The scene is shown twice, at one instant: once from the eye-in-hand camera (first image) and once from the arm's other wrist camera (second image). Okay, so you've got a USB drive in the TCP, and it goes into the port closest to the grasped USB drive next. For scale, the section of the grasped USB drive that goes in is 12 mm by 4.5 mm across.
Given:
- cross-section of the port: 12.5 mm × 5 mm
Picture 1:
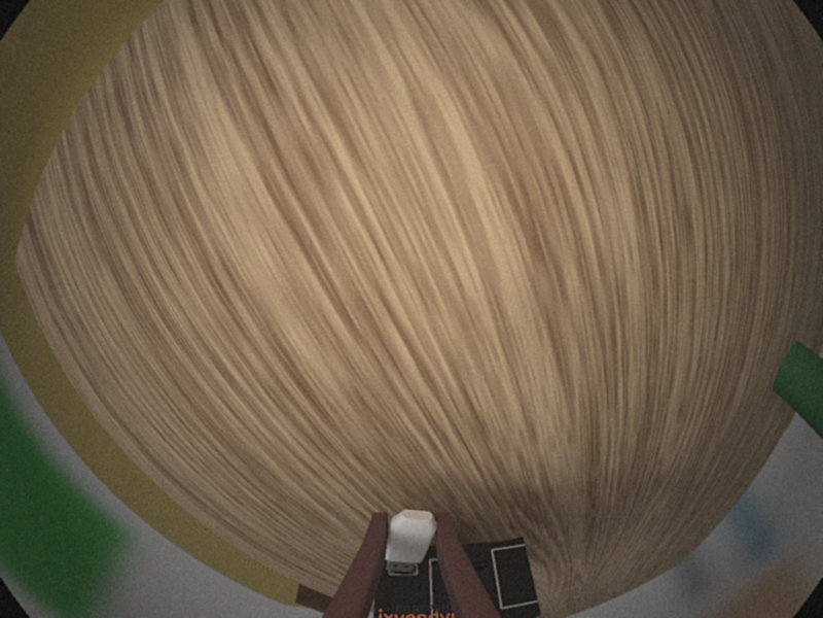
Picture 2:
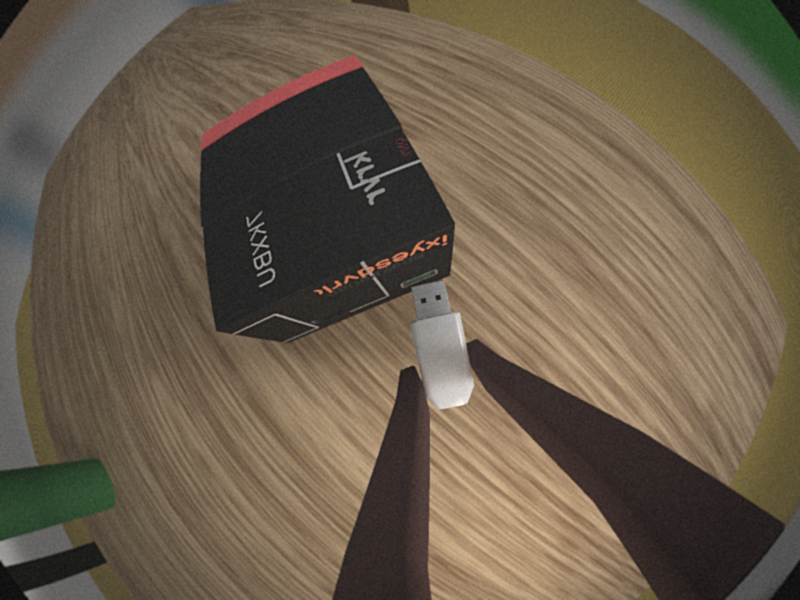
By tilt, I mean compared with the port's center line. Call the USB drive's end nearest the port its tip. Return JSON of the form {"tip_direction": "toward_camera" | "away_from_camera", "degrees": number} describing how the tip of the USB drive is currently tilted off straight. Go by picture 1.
{"tip_direction": "toward_camera", "degrees": 10}

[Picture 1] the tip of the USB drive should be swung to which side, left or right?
right

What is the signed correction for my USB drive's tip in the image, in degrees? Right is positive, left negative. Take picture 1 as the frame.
11°

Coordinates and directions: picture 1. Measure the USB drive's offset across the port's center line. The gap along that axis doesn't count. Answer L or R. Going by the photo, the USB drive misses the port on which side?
L

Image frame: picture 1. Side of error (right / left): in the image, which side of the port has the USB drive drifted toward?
Left
